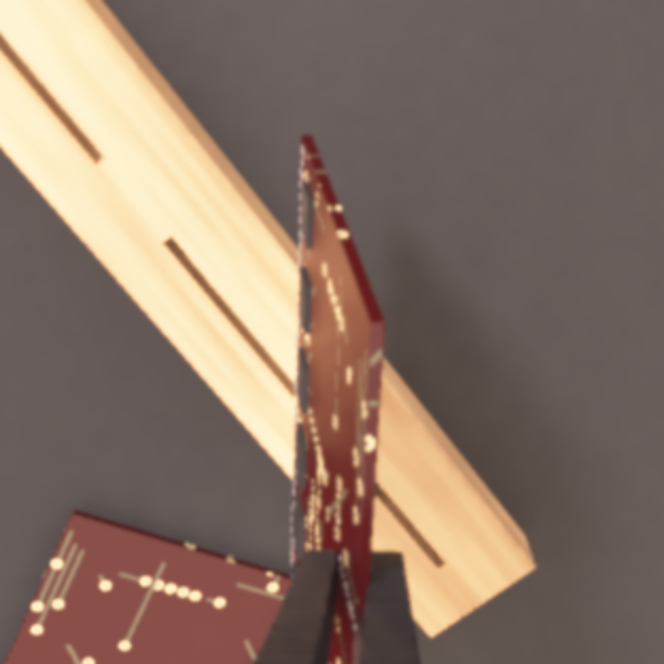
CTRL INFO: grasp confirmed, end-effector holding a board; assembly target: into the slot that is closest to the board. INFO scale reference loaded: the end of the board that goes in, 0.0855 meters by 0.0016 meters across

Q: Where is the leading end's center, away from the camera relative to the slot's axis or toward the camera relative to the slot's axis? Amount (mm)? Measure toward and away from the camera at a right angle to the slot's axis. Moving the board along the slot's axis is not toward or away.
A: toward, 15.2 mm
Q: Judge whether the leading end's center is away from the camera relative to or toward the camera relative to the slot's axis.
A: toward
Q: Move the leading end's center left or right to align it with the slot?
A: right
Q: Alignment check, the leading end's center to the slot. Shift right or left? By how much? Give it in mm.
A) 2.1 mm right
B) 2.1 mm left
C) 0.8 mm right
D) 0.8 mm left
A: A
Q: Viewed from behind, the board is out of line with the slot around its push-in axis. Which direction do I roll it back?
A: Counterclockwise
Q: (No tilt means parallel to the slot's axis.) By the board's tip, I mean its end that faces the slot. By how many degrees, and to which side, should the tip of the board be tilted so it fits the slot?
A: 5° to the right
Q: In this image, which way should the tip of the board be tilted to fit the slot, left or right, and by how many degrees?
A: Right, 5 degrees
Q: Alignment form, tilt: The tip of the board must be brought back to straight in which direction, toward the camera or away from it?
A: The tip must be brought back 4° away from the camera.
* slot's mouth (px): (314, 414)
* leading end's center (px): (300, 373)
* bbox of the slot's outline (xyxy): [168, 243, 441, 563]
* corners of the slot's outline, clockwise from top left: (168, 249), (177, 243), (441, 558), (433, 563)
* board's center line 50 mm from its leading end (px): (344, 570)
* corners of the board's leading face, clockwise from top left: (301, 146), (311, 146), (299, 567), (290, 568)
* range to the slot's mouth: 21.4 cm
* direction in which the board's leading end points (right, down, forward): [-0.26, -0.37, 0.89]
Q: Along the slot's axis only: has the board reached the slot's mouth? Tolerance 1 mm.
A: no
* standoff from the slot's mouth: 12.9 mm
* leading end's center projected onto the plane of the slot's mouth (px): (298, 340)
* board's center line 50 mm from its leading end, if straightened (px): (308, 550)
